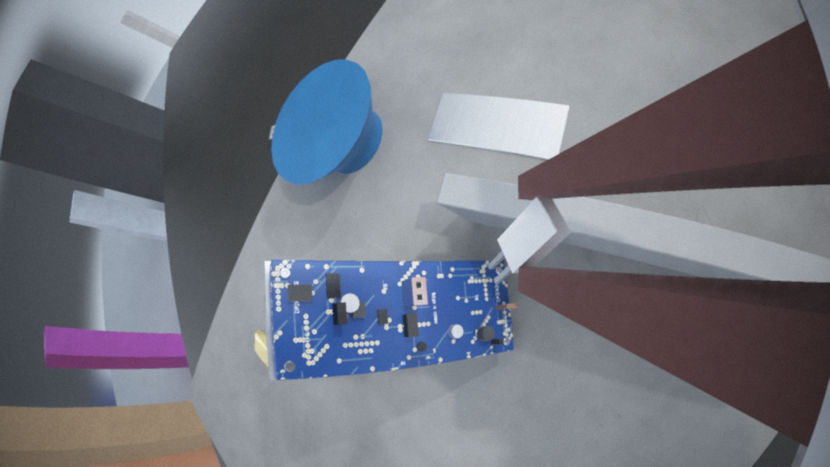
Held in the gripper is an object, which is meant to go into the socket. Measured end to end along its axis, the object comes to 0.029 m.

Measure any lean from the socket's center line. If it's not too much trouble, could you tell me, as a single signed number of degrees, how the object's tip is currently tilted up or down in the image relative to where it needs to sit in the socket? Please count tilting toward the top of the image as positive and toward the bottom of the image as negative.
-21°
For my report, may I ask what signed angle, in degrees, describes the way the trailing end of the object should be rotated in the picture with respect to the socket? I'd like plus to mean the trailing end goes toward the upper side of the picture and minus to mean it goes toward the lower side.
-21°
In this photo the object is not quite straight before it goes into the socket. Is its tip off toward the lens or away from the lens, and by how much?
Toward the lens, 5°
